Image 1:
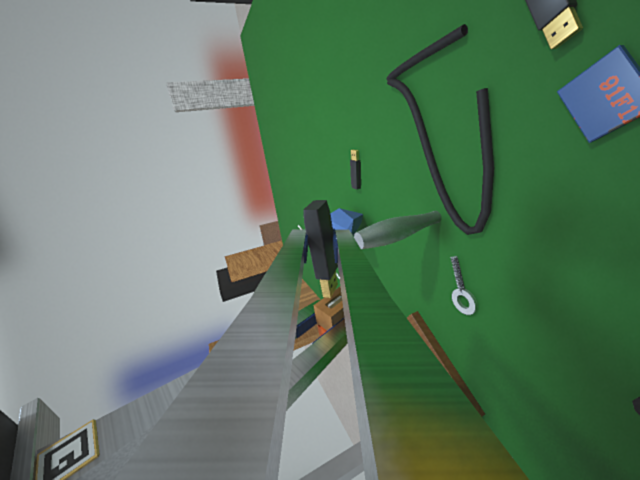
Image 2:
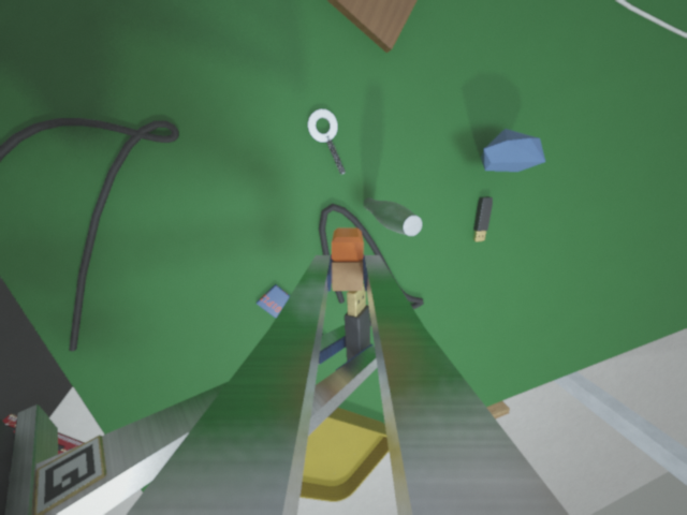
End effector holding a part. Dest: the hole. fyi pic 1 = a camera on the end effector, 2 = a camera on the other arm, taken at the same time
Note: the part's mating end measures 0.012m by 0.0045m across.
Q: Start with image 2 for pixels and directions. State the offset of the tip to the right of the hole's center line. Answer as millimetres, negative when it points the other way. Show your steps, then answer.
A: Tip at x=356, y=288, hole at x=347, y=281
Gap along the axis ≈ 3.9 mm
Pushed straight in, it lands at x=356, y=280
Its miss has a component of 8.8 px to the right
Scale that way ≈ 2.09 px/mm
Offset = 8.8 / 2.09 = 4.2 mm
Answer: +4.2
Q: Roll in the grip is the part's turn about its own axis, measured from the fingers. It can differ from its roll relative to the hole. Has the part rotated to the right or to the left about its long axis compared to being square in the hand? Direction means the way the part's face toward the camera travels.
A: Right
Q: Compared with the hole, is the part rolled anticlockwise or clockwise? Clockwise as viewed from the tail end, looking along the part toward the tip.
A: Anticlockwise
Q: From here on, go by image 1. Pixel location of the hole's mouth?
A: x=336, y=300
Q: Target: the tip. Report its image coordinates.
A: x=330, y=290
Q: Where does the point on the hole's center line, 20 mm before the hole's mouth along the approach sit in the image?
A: x=332, y=269
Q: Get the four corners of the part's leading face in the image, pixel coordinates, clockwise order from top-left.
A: x=330, y=283, x=338, y=284, x=331, y=298, x=323, y=297
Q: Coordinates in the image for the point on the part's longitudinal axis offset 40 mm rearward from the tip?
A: x=318, y=223
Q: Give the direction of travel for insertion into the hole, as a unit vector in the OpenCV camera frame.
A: [0.12, 0.87, 0.47]
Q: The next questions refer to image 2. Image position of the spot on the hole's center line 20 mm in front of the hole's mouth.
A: x=347, y=318
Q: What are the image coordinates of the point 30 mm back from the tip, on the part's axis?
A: x=358, y=340
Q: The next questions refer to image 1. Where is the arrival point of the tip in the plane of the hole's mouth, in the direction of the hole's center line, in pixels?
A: x=331, y=296
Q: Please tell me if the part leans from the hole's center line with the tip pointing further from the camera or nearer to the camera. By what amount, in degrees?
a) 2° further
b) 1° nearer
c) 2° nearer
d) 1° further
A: c
